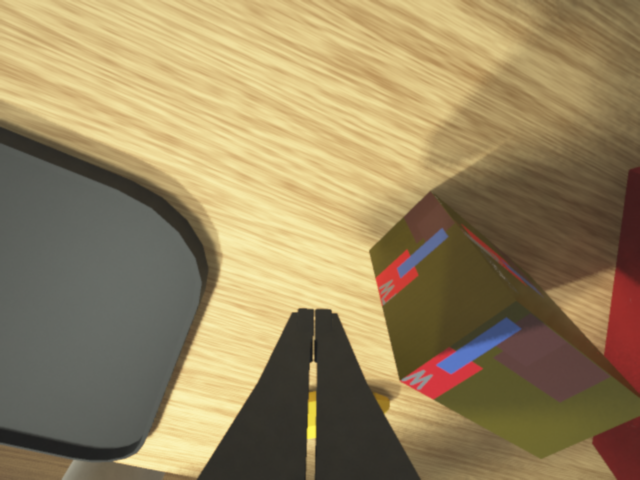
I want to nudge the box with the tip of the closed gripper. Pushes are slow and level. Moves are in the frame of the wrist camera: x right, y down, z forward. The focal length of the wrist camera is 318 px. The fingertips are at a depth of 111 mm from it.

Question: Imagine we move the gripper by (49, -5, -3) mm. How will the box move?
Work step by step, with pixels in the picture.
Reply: The push goes from (314, 319) to (460, 306).
In the picture, it goes mostly right.
The center of mass is at (481, 313). Projected to the push's height, it's at (501, 346).
The push's line passes above the center of mass.
Pushing right, above the center of mass, turns it clockwise.
Answer: It slides, and turns clockwise by about 15° (seen from above).

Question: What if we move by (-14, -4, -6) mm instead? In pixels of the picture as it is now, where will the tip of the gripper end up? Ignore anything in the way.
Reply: (271, 310)

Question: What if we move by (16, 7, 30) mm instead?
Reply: (352, 318)

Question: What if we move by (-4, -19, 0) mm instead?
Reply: (302, 265)
